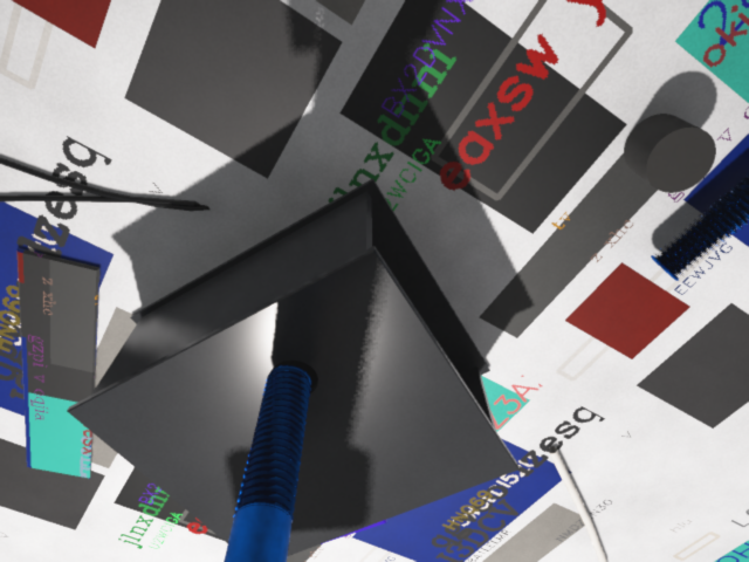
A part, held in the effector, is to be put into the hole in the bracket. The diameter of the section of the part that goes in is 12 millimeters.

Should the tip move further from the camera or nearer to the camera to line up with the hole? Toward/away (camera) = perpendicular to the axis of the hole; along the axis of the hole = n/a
Further
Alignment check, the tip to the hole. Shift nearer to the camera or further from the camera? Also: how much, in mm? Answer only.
3.1 mm further
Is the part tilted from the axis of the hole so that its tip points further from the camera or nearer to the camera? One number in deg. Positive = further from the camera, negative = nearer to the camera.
-3.0
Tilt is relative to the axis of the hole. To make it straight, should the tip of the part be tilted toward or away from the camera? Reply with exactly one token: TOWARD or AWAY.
AWAY
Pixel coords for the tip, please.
(289, 380)
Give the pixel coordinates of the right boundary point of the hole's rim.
(318, 383)
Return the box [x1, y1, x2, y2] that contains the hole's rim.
[269, 360, 318, 397]
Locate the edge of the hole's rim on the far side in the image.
(290, 397)
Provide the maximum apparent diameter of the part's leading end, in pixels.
44
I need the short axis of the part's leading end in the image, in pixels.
31
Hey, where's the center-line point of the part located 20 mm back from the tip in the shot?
(277, 441)
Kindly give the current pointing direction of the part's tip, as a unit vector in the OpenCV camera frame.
[0.00, -0.56, 0.83]
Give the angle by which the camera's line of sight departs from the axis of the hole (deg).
41.9
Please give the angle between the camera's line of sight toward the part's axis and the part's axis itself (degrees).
45.1
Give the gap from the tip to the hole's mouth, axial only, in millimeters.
4.1
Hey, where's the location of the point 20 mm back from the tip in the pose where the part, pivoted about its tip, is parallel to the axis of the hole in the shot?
(278, 438)
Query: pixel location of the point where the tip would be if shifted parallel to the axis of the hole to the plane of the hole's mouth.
(291, 370)
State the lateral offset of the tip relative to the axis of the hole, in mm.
3.3
